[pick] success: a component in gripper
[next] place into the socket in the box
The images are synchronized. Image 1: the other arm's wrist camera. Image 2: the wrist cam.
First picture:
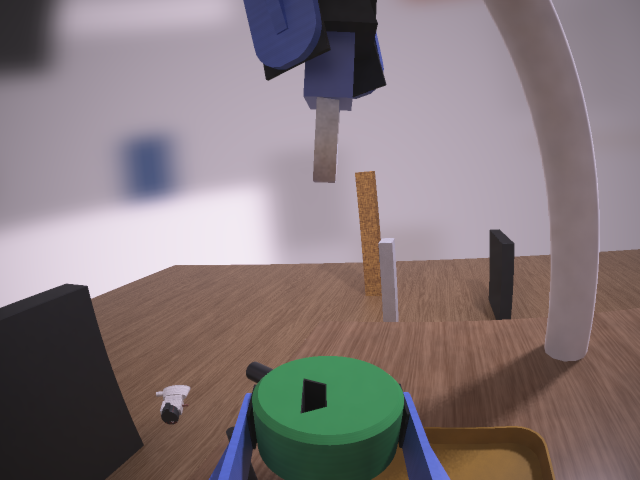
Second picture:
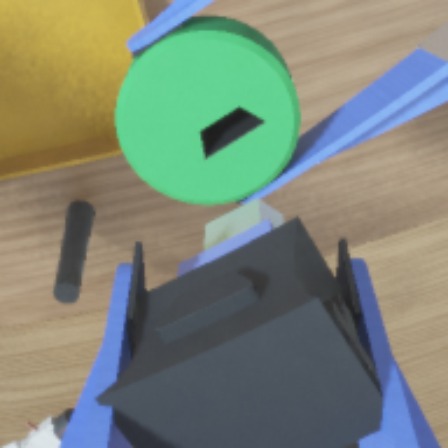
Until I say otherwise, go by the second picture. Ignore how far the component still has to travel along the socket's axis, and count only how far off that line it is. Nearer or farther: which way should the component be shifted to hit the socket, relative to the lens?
Farther

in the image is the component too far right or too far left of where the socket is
too far right

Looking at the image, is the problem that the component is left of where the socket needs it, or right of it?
It's right of it.

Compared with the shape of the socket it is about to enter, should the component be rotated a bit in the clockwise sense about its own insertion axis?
No

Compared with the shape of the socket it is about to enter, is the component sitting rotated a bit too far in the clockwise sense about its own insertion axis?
Yes

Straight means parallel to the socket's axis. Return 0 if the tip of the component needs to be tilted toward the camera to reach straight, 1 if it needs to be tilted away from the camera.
0

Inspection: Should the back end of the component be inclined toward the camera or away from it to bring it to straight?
The back end should be inclined 3° away from the camera.

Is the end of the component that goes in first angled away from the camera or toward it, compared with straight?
away
